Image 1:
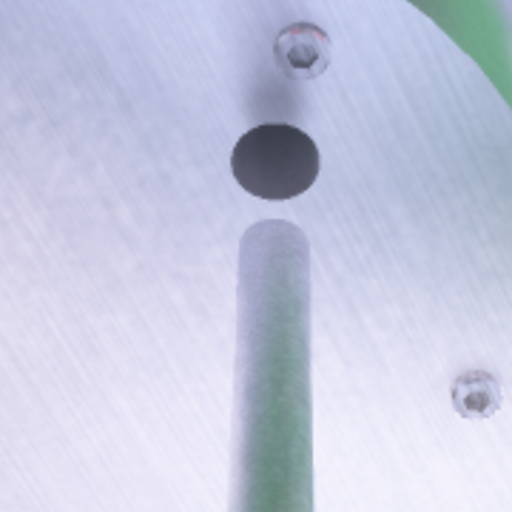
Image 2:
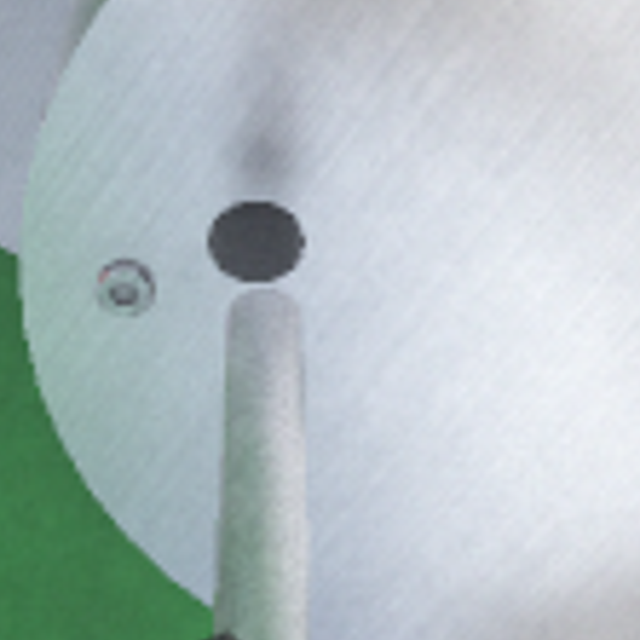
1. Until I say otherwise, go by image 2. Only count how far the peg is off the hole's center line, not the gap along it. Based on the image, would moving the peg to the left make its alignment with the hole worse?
No
